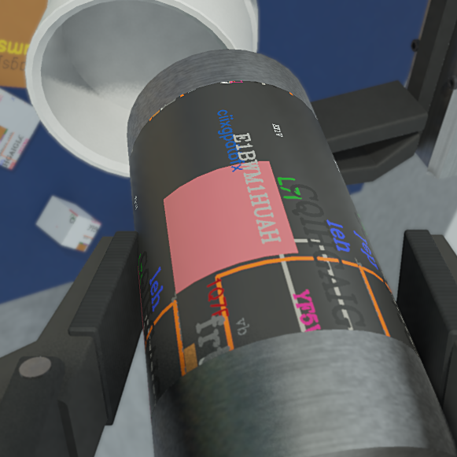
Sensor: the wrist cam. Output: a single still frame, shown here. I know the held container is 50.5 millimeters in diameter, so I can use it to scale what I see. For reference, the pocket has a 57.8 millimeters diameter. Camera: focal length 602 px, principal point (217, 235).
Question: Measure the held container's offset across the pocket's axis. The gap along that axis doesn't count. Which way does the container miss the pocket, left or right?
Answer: right

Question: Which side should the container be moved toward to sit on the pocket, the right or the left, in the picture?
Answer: left

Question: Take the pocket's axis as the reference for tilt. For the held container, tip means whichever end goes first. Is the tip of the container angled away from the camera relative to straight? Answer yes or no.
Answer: yes

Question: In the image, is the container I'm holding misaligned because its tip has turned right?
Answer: No

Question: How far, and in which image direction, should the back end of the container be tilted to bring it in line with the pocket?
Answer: 11.6° to the left

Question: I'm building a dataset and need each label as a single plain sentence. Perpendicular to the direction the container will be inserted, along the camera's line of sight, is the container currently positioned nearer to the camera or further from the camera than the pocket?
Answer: It is positioned nearer to the camera.

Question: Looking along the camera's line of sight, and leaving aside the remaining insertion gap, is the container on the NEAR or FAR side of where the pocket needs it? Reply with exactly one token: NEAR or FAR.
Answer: NEAR
